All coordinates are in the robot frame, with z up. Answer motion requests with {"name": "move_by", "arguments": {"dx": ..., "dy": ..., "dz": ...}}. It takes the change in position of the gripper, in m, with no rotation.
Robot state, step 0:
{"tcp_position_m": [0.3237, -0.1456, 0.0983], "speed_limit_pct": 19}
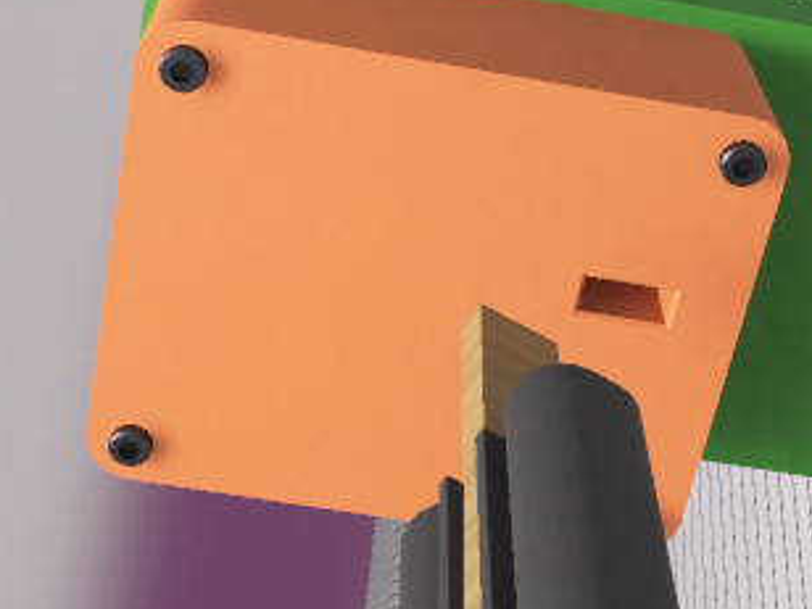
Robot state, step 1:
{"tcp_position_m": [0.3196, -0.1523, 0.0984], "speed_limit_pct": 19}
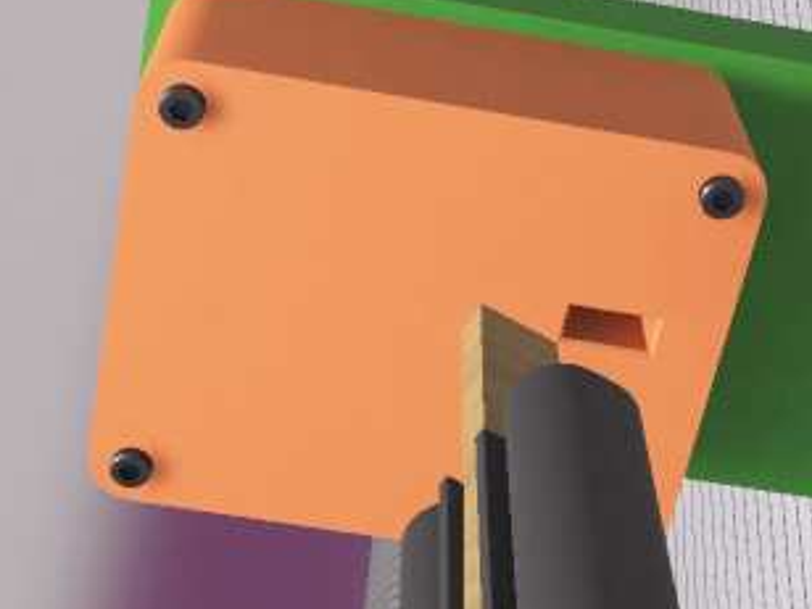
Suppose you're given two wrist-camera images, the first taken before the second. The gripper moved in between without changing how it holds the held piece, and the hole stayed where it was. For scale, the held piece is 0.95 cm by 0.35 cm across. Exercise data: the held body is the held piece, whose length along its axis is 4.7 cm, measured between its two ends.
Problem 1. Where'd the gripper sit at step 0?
[0.3237, -0.1456, 0.0983]

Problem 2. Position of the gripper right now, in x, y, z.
[0.3196, -0.1523, 0.0984]
